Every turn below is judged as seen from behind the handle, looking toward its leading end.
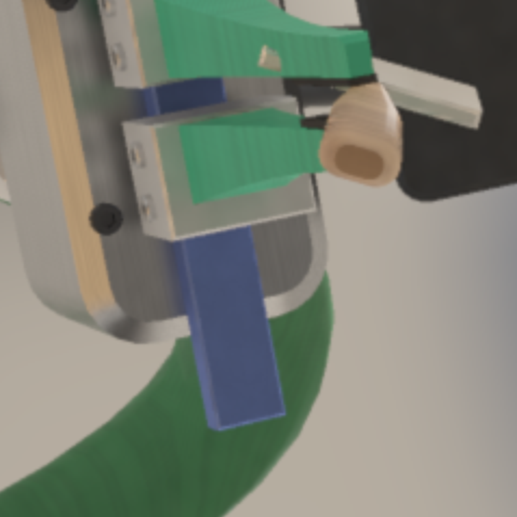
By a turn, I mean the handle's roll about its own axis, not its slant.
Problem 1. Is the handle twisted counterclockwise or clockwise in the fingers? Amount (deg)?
Counterclockwise, 26°

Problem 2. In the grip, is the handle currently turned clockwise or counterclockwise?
Counterclockwise
